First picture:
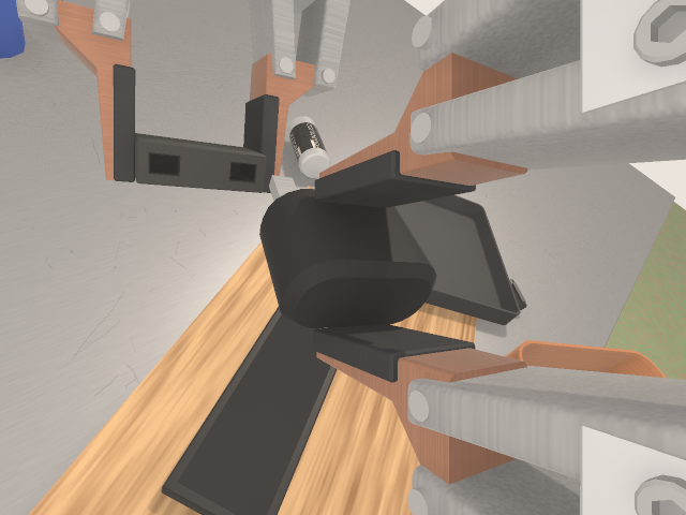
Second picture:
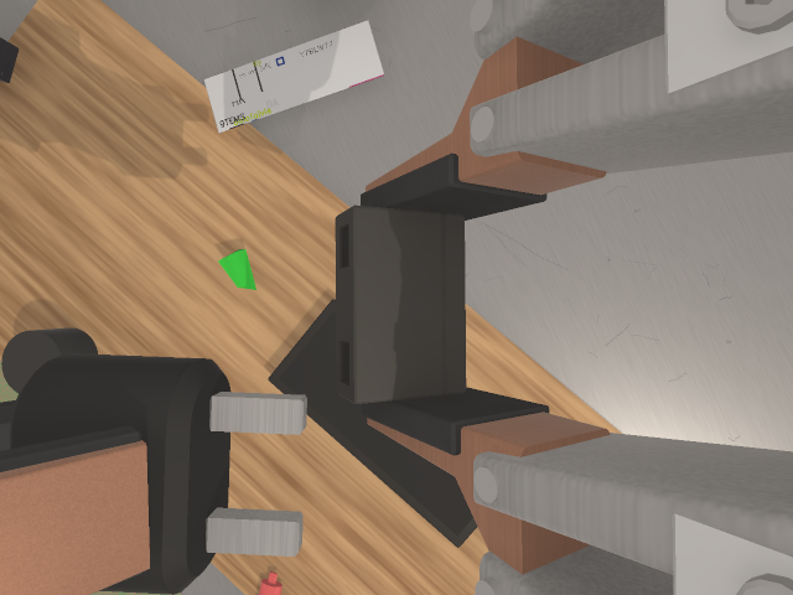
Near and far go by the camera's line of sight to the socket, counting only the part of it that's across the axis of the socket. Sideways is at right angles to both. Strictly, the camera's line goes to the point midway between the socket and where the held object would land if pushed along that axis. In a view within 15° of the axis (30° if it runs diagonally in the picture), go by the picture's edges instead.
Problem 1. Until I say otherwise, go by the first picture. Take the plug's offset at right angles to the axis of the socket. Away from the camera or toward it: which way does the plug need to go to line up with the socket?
toward
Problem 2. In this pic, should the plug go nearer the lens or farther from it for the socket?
Nearer
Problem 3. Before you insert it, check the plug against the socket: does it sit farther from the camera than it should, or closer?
Farther
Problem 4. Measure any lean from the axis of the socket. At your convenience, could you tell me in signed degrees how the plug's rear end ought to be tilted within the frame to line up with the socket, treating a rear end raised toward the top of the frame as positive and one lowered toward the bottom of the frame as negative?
+25°
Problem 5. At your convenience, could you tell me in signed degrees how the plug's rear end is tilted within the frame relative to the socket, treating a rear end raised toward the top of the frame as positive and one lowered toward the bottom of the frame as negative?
-25°
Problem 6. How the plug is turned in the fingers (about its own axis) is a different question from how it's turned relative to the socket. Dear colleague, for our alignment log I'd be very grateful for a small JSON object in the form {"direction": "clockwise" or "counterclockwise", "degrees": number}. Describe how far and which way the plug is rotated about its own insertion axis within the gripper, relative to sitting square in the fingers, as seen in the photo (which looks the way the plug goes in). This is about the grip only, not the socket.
{"direction": "clockwise", "degrees": 2}
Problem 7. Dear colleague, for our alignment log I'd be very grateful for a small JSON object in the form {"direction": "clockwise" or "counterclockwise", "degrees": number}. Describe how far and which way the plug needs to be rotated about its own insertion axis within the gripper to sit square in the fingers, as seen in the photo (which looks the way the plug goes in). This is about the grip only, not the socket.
{"direction": "counterclockwise", "degrees": 2}
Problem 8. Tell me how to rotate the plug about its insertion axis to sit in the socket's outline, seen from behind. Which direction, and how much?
Counterclockwise, 2 degrees
